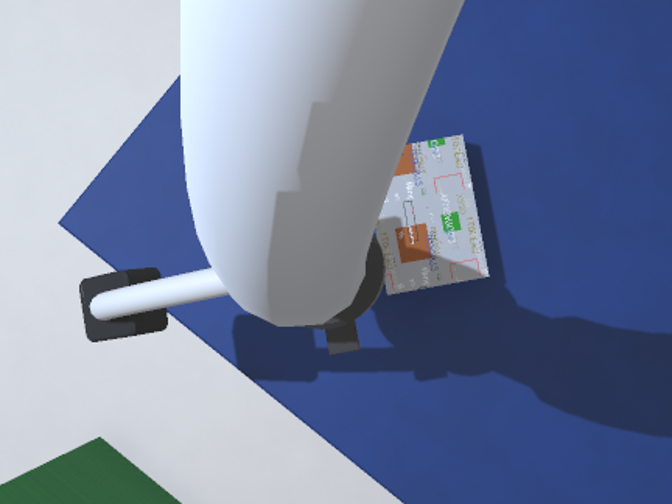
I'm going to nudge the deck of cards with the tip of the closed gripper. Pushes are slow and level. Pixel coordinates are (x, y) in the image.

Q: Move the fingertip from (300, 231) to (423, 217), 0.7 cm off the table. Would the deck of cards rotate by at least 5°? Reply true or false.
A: false
